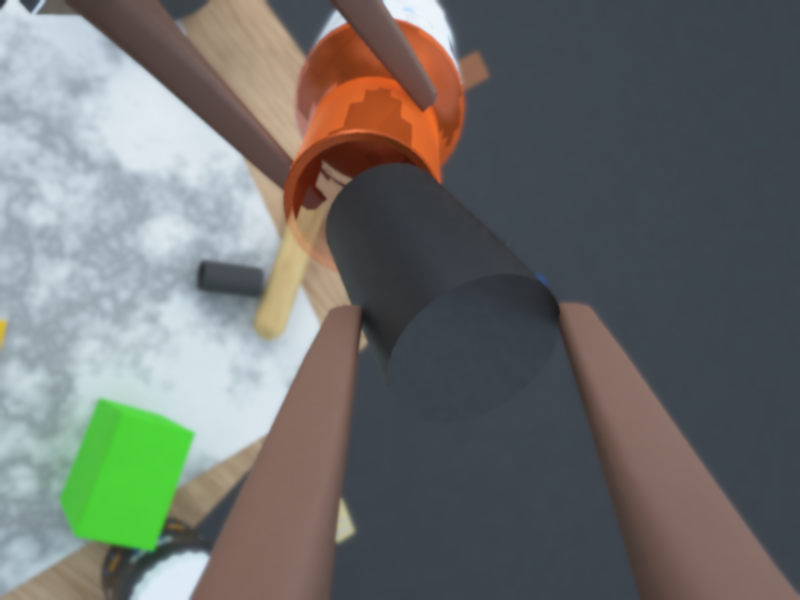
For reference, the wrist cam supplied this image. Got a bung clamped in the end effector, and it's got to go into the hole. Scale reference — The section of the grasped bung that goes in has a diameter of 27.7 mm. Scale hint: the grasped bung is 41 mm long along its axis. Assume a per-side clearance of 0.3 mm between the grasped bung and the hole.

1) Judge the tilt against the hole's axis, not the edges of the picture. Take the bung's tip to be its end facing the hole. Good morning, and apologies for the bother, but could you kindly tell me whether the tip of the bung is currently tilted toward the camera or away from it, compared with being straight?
Toward
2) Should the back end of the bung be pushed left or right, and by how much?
Left, 23°
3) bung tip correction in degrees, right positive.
23
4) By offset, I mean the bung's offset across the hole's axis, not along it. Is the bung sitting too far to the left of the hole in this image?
No
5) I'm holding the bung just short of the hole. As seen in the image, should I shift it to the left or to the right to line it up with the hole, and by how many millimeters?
To the left, 5.0 mm
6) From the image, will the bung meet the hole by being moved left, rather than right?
Yes
